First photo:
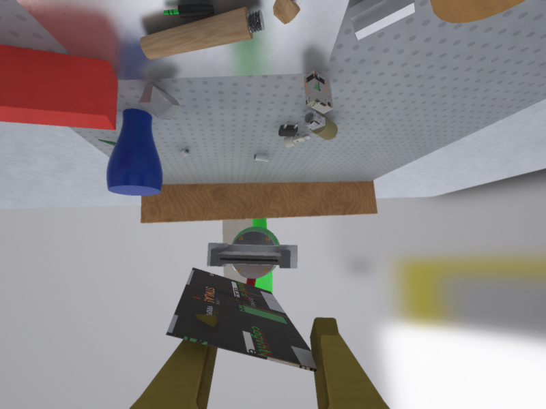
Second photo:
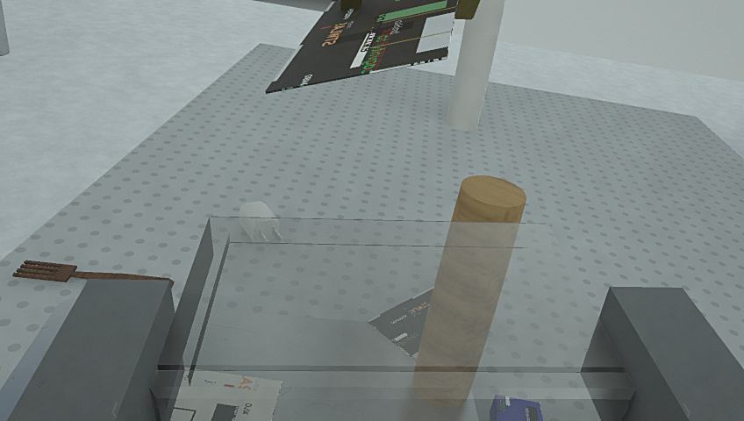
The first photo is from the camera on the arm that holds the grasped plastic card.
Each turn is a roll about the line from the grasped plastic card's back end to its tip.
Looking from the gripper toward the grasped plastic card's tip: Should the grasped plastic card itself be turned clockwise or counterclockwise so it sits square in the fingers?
counterclockwise

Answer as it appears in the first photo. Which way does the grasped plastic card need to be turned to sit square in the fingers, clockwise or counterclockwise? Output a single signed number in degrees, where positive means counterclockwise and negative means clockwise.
19

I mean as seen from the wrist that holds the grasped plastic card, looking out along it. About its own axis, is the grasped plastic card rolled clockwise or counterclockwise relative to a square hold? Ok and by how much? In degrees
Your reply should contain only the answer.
19 deg clockwise

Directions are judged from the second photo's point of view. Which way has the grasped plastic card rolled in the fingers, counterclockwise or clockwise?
counterclockwise
